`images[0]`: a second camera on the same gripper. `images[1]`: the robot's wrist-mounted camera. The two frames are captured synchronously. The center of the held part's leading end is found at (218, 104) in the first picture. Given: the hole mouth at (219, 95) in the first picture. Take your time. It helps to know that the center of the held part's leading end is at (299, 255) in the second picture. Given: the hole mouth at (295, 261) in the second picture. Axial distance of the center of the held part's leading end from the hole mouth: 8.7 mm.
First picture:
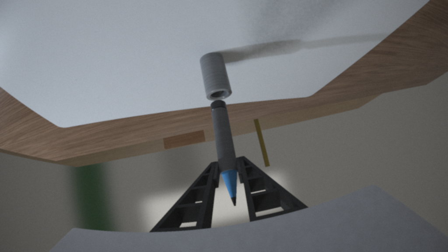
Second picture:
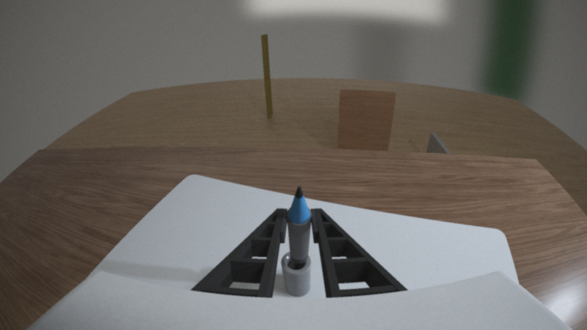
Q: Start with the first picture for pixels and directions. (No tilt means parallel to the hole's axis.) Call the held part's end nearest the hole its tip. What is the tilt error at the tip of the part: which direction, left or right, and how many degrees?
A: Right, 2°
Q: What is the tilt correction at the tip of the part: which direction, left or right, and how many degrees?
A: Left, 2°
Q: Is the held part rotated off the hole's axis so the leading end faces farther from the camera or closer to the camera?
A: Farther
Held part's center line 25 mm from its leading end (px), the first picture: (221, 126)
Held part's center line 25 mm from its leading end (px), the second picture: (299, 243)
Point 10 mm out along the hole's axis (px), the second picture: (295, 254)
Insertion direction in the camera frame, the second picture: [0.03, 0.84, 0.54]
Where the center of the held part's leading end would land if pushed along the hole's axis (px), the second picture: (299, 261)
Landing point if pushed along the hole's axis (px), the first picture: (216, 95)
